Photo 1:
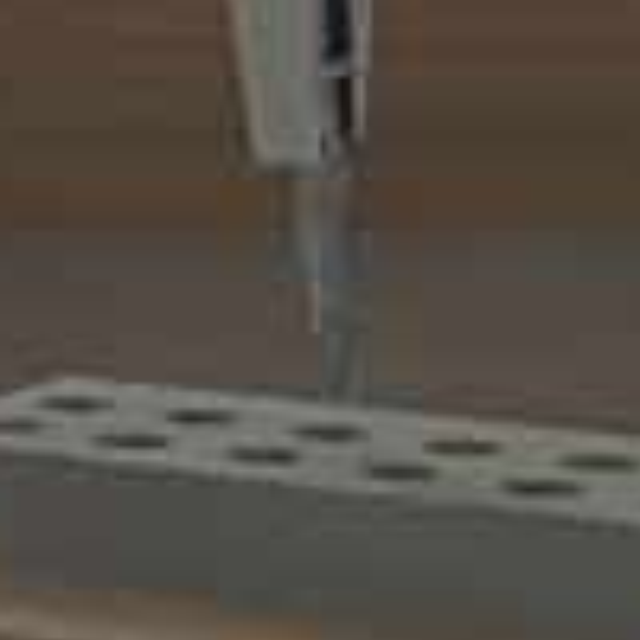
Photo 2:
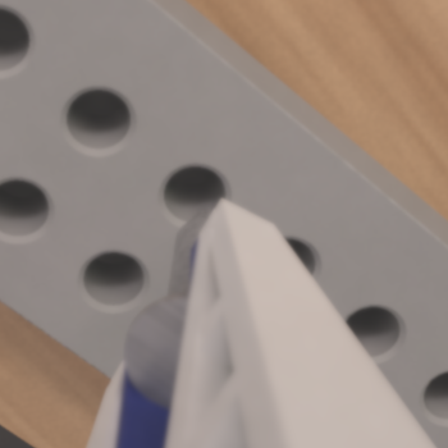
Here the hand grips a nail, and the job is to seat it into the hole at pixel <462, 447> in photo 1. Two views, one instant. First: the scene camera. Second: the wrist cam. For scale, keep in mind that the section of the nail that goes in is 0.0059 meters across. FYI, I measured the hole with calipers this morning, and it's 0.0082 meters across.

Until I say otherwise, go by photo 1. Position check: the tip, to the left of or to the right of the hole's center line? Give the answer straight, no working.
Left
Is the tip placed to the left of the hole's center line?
Yes
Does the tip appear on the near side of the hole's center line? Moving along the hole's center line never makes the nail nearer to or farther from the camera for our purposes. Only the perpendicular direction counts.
No
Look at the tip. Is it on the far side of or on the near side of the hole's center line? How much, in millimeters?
6.8 mm to the far side
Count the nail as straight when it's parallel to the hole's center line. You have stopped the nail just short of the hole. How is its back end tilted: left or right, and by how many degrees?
Left, 7°
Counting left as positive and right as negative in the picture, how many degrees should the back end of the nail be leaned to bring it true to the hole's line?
-7°
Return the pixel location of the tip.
(337,392)
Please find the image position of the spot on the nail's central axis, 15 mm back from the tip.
(325,260)
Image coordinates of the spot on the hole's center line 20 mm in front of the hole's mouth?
(468,268)
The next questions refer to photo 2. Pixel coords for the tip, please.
(202,213)
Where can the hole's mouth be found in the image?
(286,268)
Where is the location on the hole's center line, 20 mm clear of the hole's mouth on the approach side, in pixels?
(306,348)
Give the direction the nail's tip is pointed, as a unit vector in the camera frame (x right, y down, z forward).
[0.03, -0.32, 0.95]
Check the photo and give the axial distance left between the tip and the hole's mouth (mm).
4.6
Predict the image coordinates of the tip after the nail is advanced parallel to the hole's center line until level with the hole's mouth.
(200,198)
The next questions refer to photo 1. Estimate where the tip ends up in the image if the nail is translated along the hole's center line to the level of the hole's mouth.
(336,432)
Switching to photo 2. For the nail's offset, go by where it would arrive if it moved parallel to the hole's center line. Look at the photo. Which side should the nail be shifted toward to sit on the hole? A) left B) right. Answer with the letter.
B
